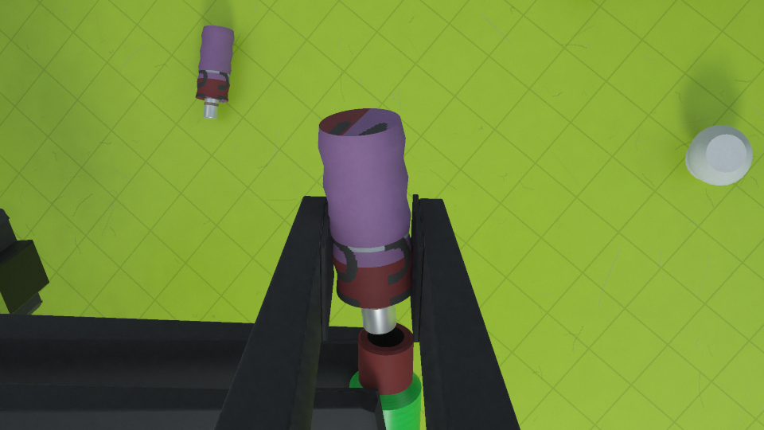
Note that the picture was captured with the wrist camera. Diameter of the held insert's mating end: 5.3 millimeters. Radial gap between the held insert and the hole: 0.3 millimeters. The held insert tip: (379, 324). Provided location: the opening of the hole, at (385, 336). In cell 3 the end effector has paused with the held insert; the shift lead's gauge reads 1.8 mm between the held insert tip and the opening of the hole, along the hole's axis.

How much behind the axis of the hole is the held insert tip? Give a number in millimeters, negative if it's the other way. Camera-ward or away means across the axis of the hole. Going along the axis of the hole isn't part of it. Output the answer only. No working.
0
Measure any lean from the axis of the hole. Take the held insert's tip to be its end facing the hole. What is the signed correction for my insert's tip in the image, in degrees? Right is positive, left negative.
-5°
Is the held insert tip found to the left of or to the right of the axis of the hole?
Left
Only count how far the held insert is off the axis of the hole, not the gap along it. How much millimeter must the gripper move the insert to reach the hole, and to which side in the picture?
1 mm to the right
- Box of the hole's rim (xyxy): [367, 325, 404, 347]
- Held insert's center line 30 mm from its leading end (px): (362, 147)
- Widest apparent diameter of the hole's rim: 37 px
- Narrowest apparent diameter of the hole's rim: 22 px
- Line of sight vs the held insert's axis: 55°
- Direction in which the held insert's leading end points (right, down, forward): [0.08, 0.89, 0.44]
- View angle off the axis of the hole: 54°
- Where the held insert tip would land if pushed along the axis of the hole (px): (379, 334)
